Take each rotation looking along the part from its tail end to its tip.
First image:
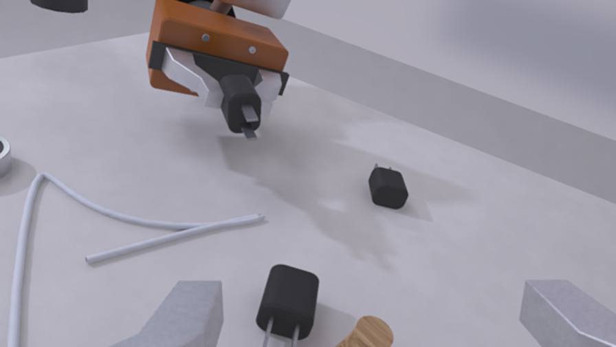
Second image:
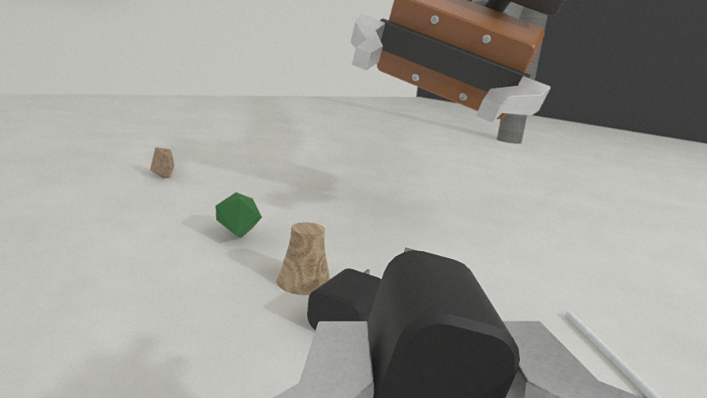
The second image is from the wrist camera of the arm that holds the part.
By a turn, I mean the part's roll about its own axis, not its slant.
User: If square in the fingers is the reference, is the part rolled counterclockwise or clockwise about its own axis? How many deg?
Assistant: 16 degrees clockwise
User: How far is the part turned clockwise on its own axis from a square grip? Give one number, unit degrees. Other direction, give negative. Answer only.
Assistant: 16
